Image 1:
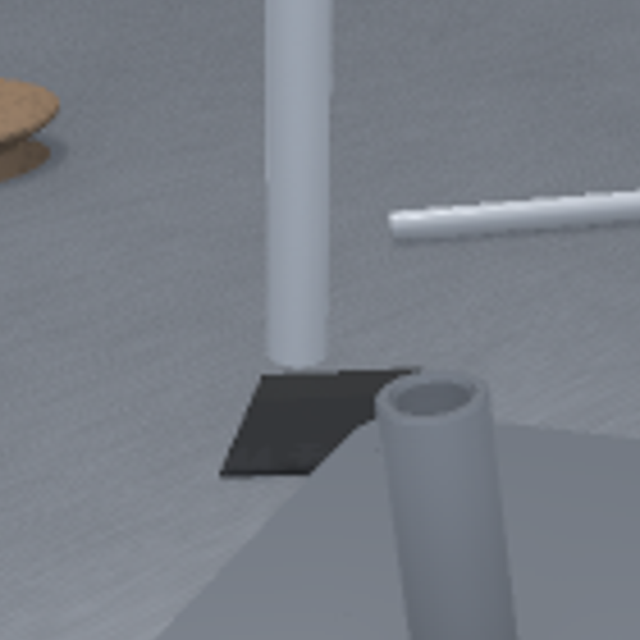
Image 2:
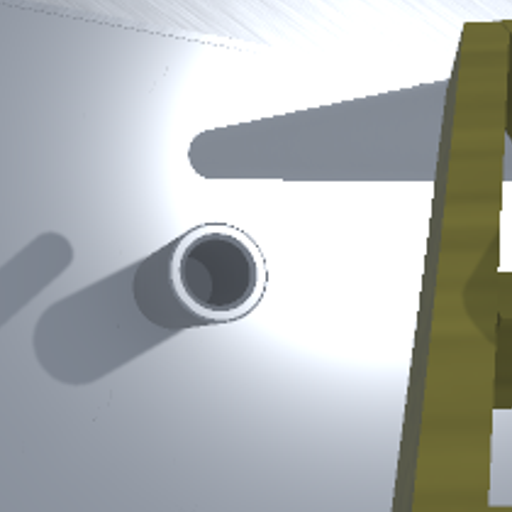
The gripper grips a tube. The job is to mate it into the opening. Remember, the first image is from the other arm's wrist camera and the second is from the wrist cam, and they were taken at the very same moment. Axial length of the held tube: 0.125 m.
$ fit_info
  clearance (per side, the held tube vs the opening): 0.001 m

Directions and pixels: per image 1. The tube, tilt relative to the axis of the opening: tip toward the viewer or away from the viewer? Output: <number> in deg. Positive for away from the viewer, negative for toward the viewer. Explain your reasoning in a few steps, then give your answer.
If it were straight, the tube would be seen about 64° from end-on
It's seen about 62° from end-on
Its tail end leans 64 - 62 = 2° toward the viewer, so its tip points away from the viewer
Answer: 2
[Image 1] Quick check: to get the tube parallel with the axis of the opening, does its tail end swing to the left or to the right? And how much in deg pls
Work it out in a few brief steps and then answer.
Tip at (297, 353)
30 mm back along its center line: (298, 93)
If it were straight, that would be at (253, 91)
The difference has a component of 43.7 px to the right
At about 9.97 px/mm, that's 43.7 / 9.97 = 4.4 mm
Its tail end leans asin(4.4 / 30) = 8° that way, so its tip points to the left
Answer: 8° left
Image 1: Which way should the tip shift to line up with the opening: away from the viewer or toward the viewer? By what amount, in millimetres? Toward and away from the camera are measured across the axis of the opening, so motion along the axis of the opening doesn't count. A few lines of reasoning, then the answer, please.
Tip at (297, 353), opening at (432, 394)
Gap along the axis ≈ 5.4 mm
Pushed straight in, it lands at (304, 396)
Its miss has a component of 15.5 px away from the viewer
Scale that way ≈ 4.12 px/mm
Offset = 15.5 / 4.12 = 3.8 mm
Answer: 3.8 mm toward
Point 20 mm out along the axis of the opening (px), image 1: (410, 227)
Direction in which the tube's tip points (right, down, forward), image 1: [-0.10, 0.87, 0.48]
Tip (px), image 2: (213, 154)
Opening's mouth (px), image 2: (218, 271)
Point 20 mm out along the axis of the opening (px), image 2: (252, 259)
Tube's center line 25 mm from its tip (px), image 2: (262, 149)
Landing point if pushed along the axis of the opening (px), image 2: (205, 161)
